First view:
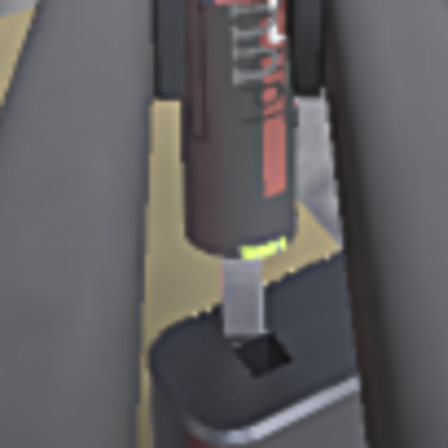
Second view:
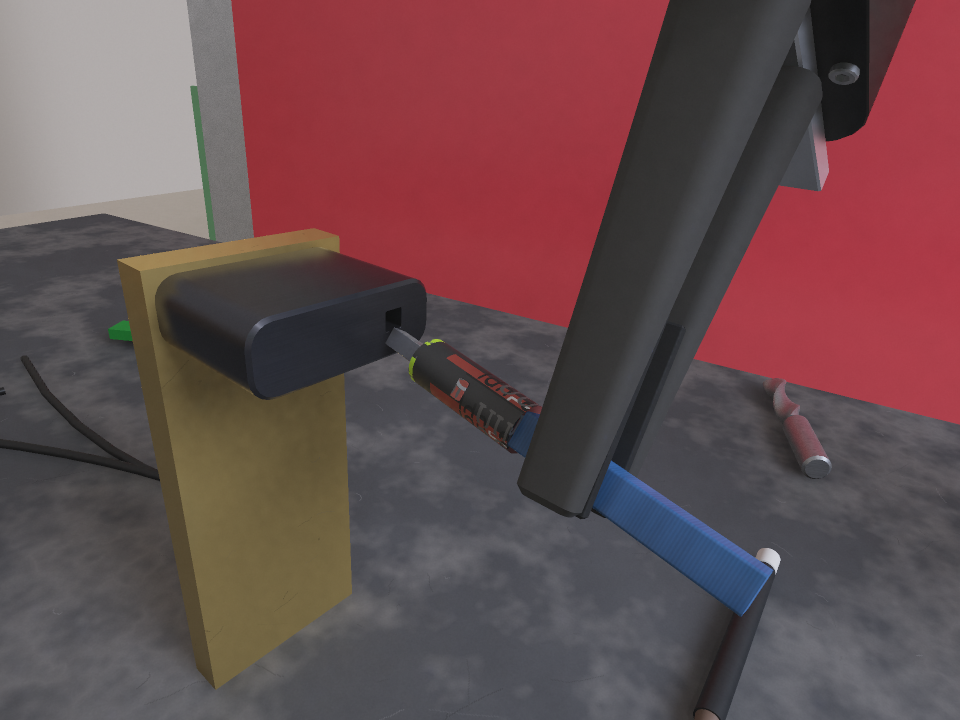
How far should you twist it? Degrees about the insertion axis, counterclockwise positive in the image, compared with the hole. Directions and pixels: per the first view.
+29
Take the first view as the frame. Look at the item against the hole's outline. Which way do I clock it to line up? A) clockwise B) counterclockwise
B
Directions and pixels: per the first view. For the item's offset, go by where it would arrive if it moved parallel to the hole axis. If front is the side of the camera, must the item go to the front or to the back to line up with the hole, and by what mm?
To the front, 3.4 mm.
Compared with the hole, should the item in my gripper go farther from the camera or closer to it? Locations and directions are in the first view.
It should go closer to the camera.
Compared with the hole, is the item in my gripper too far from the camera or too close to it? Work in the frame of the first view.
It's too far from the camera.
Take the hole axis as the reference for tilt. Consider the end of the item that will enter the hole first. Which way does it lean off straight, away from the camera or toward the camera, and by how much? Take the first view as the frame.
Toward the camera, 10°
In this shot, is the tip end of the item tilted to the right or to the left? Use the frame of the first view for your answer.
It's tilted to the right.
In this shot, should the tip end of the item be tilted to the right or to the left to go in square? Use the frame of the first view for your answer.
It should be tilted to the left.
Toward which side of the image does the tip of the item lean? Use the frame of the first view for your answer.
Right
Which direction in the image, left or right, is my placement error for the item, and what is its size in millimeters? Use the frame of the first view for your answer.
Left, 2.1 mm
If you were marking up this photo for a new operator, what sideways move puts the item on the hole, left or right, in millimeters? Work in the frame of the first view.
Right, 2.1 mm
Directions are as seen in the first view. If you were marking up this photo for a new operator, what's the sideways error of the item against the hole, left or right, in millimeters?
Left, 2.1 mm
